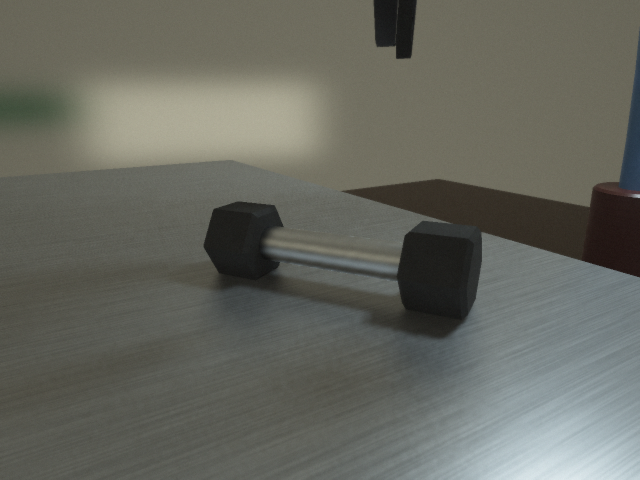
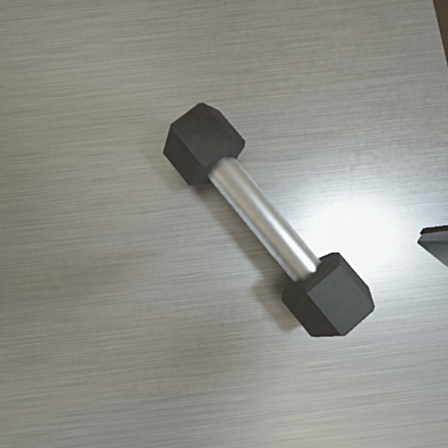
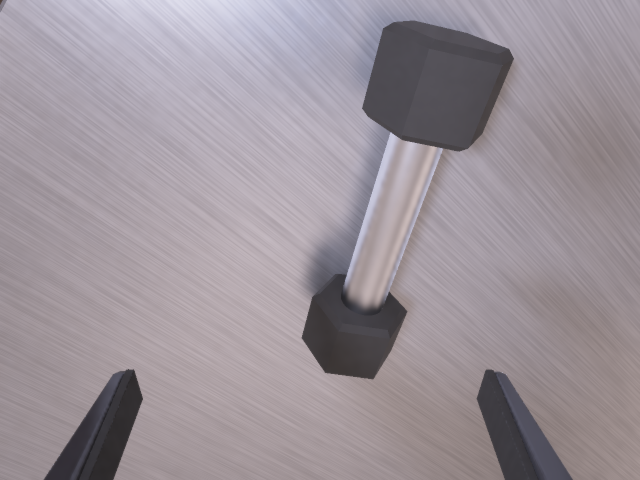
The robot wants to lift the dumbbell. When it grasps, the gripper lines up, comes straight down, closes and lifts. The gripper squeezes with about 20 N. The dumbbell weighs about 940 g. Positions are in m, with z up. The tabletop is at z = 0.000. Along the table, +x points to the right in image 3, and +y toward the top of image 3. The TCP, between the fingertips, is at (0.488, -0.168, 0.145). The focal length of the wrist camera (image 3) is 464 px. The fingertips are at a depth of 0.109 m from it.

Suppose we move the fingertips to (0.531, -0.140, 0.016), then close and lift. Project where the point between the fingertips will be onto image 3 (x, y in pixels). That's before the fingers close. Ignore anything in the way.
(410, 99)

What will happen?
It swings in the fingers, since they grip too far from its center of mass.
